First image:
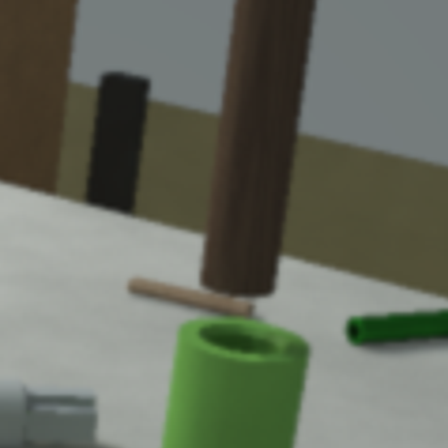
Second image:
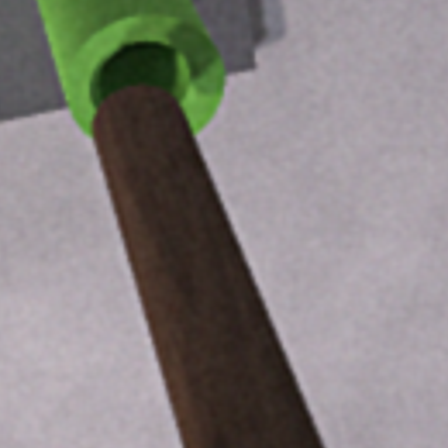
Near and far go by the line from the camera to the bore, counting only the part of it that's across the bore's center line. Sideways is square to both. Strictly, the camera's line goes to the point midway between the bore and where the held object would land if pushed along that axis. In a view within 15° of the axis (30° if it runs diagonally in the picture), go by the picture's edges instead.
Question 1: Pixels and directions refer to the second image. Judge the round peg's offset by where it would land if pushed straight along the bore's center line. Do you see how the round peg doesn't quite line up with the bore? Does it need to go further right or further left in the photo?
It needs to go further right.
